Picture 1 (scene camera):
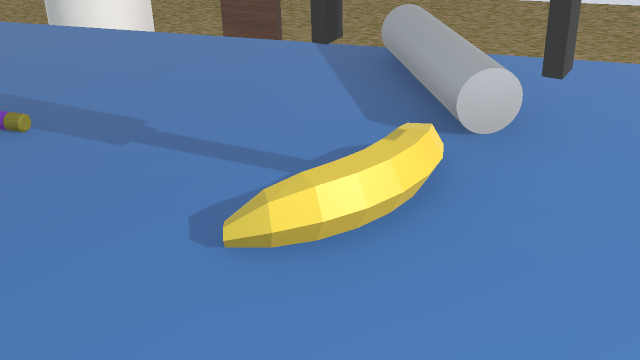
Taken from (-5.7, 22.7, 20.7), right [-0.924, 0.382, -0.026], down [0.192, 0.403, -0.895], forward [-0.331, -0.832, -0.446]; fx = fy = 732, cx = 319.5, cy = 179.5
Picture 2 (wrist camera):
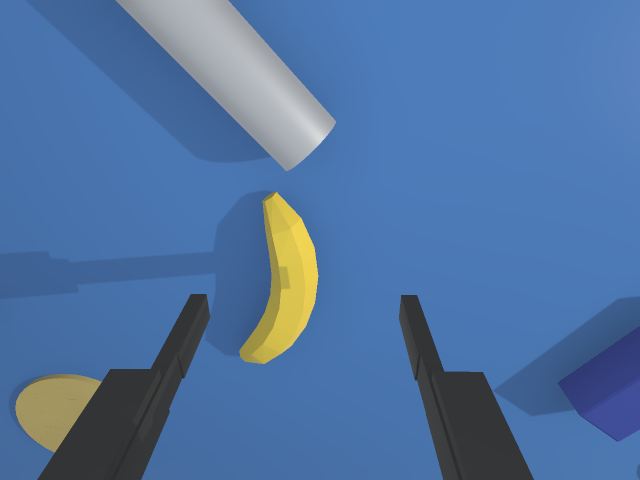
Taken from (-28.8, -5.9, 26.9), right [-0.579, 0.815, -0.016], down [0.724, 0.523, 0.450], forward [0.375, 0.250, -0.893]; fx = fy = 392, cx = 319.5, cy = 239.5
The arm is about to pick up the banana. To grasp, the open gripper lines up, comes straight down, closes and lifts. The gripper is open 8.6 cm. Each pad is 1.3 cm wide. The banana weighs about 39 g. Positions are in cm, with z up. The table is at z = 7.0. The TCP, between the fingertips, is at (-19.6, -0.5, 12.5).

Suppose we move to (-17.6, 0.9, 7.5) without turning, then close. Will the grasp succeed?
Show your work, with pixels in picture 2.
Open fingertips: (236, 288) and (382, 289)
Their height above the table: 0.5 cm
Way in: clear.
The fingers overlap it by 1.8 cm from their tips.
Width at the pads: 2.6 cm
Once gripped, the pads press on it about 5° from head-on.
Weight: about 39 g
Center of mass: (283, 296), 0.5 cm horizontally from the middle of where it's gripped
The pads can hold that.
Answer: Yes.

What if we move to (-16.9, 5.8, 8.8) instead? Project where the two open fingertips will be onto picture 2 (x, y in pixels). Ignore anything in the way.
(297, 348) and (440, 349)

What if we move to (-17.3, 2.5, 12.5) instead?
(239, 366) and (415, 368)
